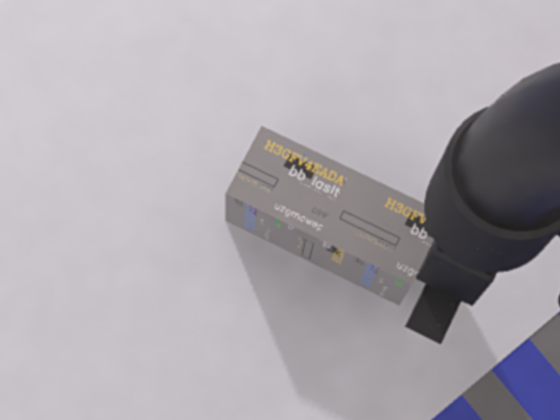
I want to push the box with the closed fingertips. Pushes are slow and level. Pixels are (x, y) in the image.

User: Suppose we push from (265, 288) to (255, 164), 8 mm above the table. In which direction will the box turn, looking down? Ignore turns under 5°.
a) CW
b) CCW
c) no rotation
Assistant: a

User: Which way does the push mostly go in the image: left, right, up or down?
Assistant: up
